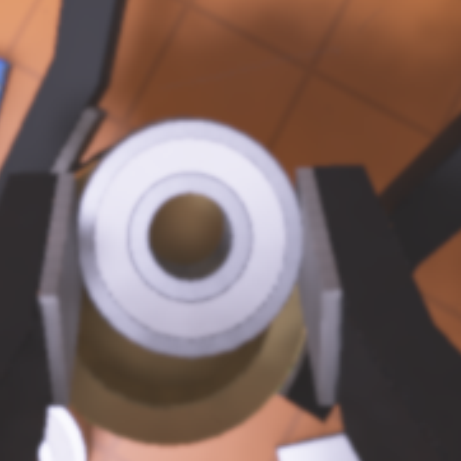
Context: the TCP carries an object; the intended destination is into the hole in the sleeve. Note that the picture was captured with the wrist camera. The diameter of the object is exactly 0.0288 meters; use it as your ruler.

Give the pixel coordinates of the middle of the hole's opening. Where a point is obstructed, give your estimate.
(165, 289)
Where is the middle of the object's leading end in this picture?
(184, 223)
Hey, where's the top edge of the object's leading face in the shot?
(183, 116)
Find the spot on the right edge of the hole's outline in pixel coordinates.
(272, 290)
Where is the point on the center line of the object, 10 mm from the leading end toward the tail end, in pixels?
(189, 235)
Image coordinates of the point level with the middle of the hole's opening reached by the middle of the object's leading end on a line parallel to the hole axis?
(184, 221)
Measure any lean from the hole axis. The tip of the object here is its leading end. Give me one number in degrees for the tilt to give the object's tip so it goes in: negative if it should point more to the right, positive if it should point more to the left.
-4°
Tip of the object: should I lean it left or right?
Right.
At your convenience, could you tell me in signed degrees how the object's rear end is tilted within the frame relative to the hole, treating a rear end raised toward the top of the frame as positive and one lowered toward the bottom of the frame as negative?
-4°
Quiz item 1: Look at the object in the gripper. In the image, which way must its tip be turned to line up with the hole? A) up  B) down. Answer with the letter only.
B
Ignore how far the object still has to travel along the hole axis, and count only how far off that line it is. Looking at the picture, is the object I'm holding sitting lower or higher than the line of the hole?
higher
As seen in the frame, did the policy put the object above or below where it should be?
Above
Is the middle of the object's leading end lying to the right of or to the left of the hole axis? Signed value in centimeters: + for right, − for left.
0.27
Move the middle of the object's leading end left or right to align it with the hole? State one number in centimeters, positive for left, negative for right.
0.27
